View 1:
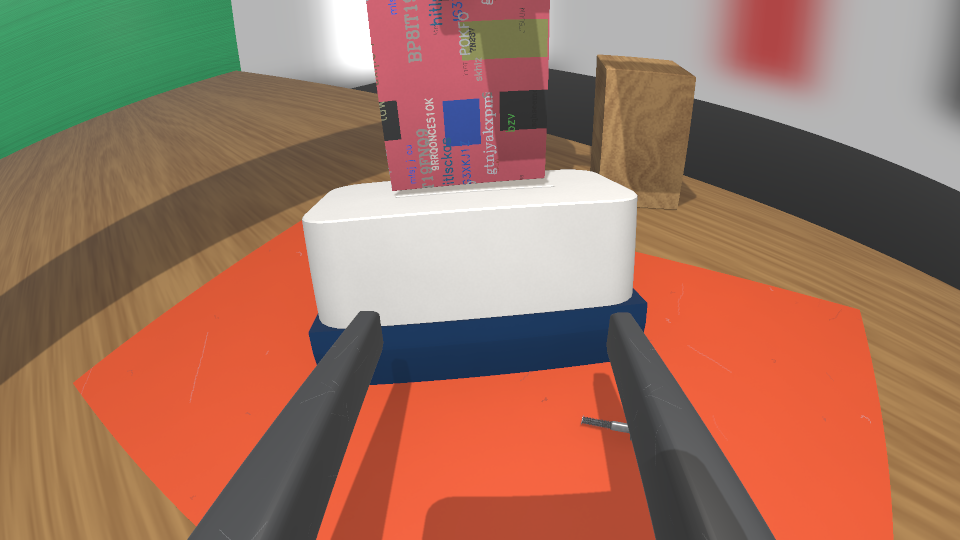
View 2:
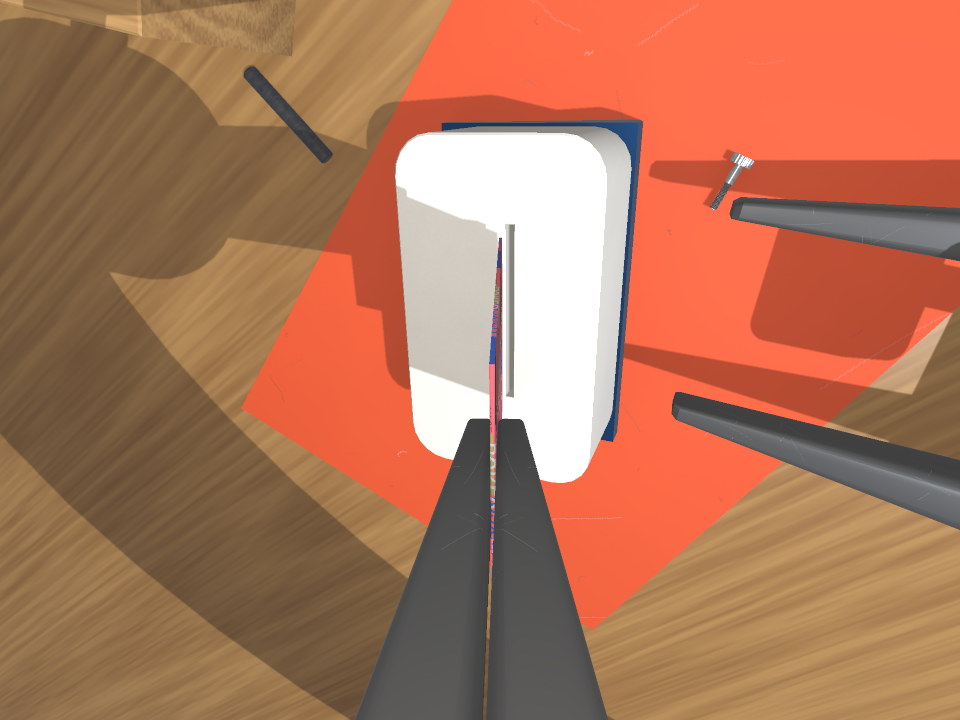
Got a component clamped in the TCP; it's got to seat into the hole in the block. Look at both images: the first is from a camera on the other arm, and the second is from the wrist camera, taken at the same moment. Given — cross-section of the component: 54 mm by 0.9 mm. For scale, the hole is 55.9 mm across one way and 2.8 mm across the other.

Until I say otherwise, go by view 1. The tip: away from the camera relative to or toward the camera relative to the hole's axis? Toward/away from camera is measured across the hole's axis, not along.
Away
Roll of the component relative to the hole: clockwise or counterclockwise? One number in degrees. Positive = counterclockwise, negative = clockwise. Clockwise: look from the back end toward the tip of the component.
0
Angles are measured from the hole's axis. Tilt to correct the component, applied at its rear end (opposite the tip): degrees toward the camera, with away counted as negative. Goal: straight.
-21°
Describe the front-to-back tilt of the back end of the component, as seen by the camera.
Leaning toward the camera
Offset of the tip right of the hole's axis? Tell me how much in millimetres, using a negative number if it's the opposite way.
-2.3
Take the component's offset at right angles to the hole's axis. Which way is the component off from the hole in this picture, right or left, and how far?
Left, 2.3 mm
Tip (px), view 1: (468, 183)
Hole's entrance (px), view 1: (476, 190)
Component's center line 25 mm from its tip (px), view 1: (465, 118)
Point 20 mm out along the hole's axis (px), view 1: (472, 133)
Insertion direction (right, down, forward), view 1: [0.05, 0.94, 0.34]
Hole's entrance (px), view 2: (509, 316)
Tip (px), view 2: (500, 324)
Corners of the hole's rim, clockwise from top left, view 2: (504, 224), (514, 224), (513, 397), (505, 396)
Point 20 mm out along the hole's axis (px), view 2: (484, 338)
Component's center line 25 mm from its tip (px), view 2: (499, 358)
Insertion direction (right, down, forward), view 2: [0.40, -0.38, 0.84]
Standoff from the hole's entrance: 2.4 mm
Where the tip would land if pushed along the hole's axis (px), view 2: (503, 322)
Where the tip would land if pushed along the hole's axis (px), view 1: (469, 190)
